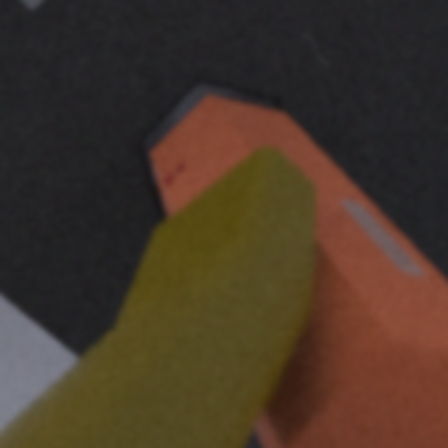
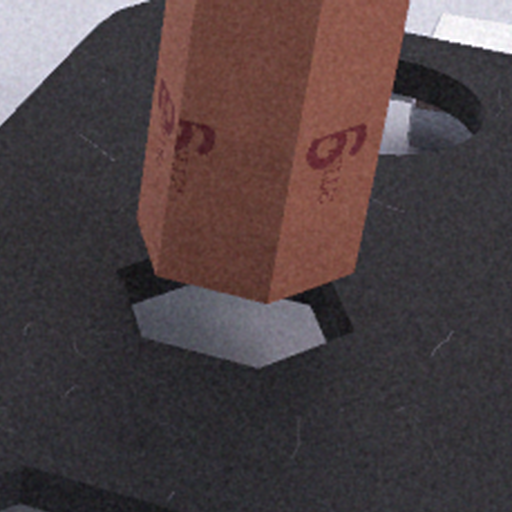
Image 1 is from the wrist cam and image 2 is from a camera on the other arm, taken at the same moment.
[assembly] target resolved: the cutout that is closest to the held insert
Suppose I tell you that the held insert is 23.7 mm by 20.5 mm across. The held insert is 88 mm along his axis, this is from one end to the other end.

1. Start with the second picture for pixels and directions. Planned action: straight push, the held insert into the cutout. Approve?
Yes. It's lined up and straight, so slide it straight in.
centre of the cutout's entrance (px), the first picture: (221, 160)
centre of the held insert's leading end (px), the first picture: (228, 170)
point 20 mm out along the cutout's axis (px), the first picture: (245, 199)
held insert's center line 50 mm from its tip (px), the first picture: (309, 295)
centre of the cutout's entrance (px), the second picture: (232, 300)
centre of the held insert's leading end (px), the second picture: (243, 245)
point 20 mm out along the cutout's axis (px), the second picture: (261, 128)
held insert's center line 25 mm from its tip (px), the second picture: (281, 19)
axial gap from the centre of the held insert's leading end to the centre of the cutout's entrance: 6.6 mm
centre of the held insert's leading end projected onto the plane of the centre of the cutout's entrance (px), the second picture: (234, 299)
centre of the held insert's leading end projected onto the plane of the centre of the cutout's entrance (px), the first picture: (221, 158)
